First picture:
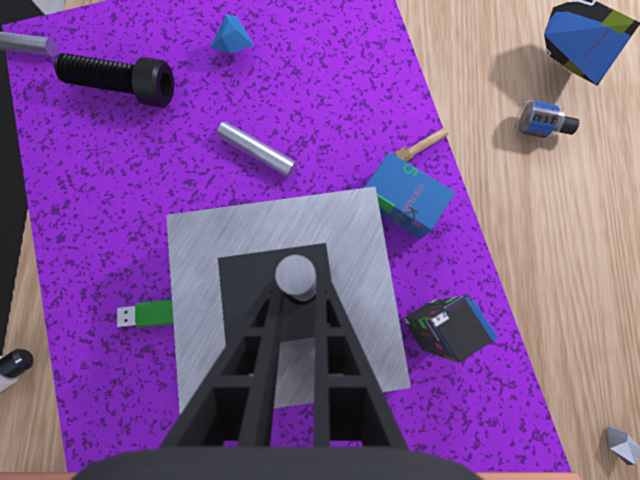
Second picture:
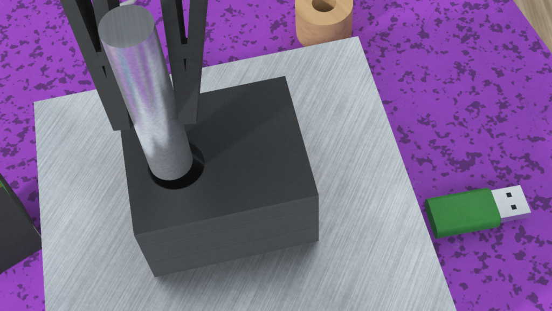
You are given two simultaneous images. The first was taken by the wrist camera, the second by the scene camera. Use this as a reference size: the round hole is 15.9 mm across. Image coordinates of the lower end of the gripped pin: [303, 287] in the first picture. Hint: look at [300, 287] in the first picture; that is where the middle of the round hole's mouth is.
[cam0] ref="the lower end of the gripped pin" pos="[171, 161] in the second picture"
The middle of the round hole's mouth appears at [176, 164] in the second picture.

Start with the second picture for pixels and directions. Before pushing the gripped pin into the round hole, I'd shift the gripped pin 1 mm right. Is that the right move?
Yes. It's already straight, so go ahead.
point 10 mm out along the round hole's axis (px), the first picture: [299, 286]
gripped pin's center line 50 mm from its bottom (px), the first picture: [296, 277]
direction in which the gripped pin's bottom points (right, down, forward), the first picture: [0.00, 0.19, 0.98]
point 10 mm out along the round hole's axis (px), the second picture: [170, 145]
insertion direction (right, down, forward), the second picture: [0.05, 0.52, 0.85]
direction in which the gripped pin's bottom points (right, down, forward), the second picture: [0.05, 0.52, 0.85]
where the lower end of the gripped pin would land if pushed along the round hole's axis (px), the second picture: [172, 164]
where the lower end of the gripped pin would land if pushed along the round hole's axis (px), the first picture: [303, 287]
